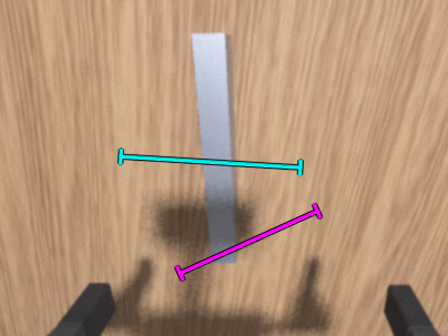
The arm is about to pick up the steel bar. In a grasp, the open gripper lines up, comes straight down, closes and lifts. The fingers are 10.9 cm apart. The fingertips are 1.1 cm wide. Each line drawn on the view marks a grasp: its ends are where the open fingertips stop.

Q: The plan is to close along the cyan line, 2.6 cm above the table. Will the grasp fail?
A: No.
